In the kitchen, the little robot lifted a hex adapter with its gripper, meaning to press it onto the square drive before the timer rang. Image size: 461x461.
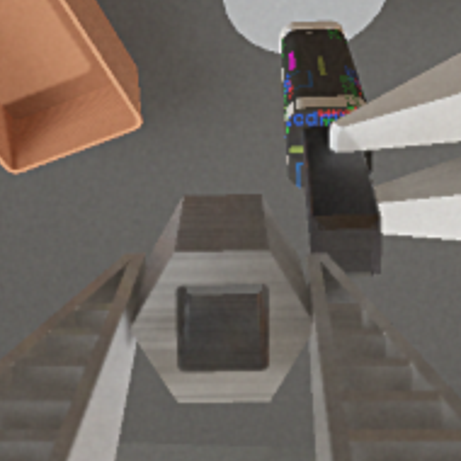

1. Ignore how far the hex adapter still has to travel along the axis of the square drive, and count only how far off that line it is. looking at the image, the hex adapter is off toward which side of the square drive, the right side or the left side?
the left side

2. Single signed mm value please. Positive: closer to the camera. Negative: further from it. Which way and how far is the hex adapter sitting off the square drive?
3.9

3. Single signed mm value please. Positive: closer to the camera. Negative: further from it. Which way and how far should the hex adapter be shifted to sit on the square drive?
-3.9

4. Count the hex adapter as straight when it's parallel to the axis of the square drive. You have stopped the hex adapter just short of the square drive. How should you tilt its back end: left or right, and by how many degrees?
Left, 2.7°

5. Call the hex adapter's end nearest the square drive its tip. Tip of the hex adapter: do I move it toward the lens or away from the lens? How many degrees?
Toward the lens, 7.7°

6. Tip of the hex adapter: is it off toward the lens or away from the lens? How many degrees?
Away from the lens, 7.7°

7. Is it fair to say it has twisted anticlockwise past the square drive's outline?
No

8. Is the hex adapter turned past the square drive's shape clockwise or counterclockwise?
clockwise
